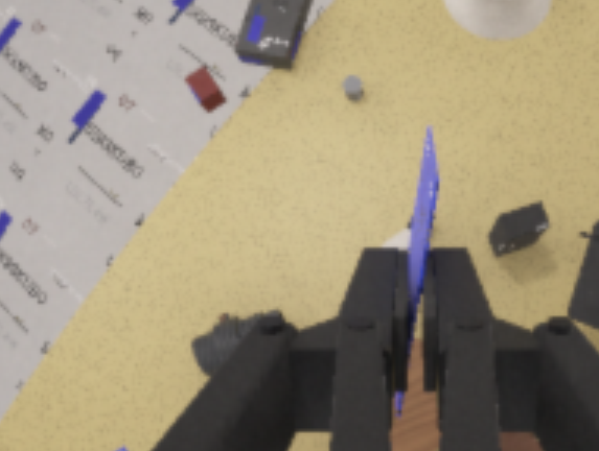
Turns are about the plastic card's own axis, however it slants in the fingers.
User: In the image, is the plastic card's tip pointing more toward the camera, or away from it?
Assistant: Away
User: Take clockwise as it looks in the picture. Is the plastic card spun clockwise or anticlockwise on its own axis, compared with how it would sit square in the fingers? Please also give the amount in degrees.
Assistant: Clockwise, 9°
